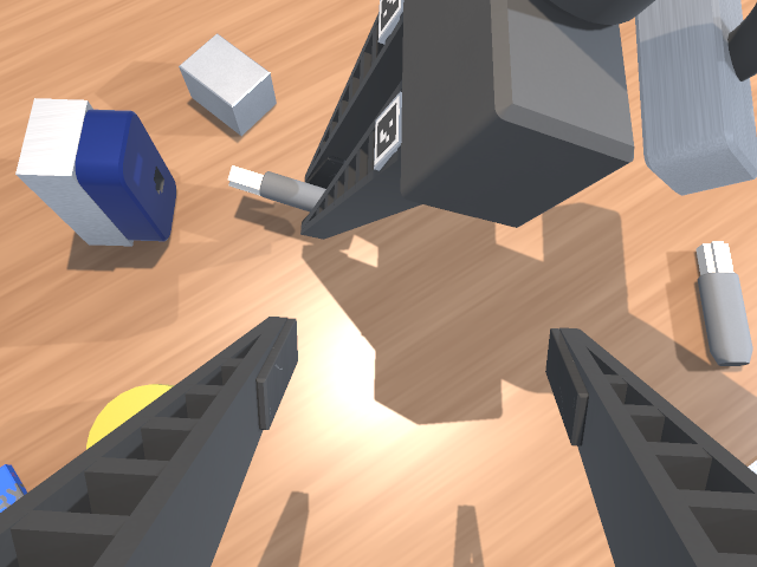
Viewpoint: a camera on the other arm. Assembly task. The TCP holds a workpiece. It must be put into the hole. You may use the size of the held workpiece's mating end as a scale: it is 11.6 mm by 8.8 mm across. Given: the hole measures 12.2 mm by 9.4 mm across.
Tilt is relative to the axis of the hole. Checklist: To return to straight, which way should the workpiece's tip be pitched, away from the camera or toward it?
The tip should be pitched 6° toward the camera.
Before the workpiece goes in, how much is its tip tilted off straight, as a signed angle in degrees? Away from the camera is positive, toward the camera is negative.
+6°
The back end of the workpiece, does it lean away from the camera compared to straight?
No
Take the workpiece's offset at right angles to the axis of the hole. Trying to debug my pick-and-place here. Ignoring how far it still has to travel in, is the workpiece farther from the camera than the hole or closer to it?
Farther
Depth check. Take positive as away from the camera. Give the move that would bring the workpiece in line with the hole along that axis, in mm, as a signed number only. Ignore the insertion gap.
-4.9
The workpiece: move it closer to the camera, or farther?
Closer
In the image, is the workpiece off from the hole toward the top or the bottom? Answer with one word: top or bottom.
top
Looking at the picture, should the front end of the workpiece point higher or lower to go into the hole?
lower
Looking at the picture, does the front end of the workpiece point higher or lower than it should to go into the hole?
higher
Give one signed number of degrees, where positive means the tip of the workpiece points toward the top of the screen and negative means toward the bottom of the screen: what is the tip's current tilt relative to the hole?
15
